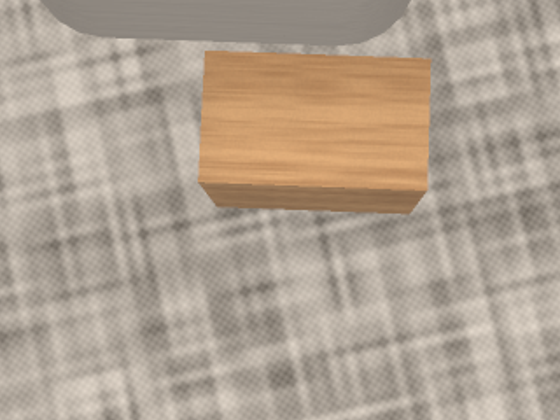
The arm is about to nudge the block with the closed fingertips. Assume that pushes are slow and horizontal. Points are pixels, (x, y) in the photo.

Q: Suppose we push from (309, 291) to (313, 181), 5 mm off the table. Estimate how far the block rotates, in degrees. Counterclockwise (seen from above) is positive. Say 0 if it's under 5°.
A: 0
